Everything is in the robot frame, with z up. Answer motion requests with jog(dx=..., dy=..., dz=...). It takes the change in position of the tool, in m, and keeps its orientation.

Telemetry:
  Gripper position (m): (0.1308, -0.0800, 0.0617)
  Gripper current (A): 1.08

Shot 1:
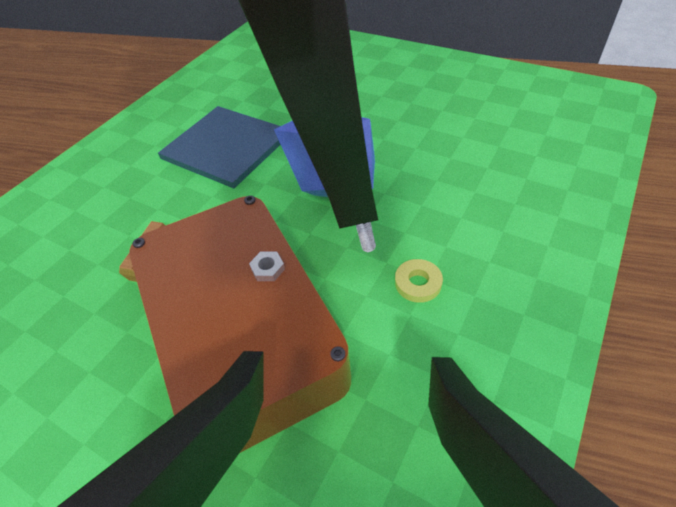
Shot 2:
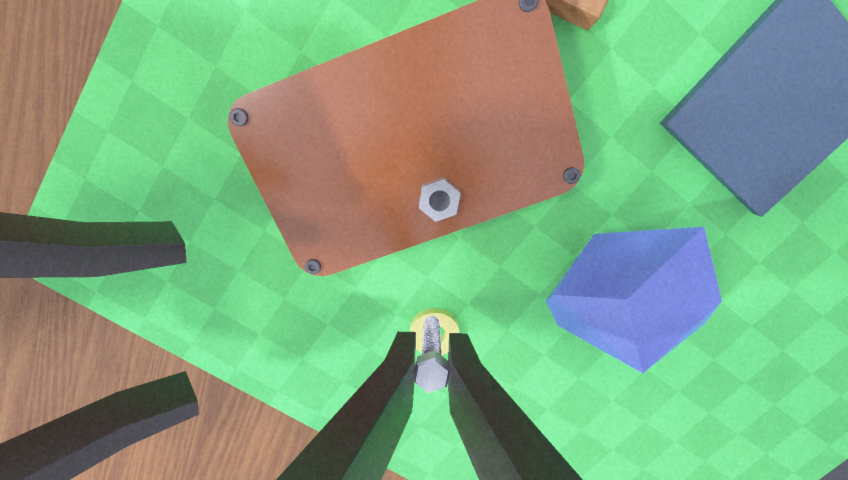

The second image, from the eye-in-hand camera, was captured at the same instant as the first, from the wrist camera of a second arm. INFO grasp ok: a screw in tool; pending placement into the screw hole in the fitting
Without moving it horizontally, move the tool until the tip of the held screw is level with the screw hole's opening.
jog(dx=0.0000, dy=0.0000, dz=-0.0047)
